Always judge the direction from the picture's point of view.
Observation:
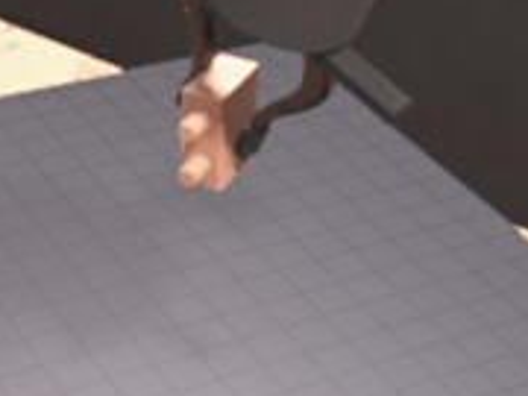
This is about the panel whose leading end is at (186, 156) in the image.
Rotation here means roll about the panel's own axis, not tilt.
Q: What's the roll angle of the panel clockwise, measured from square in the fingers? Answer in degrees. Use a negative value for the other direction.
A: -23.4
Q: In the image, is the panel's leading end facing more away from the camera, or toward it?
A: toward
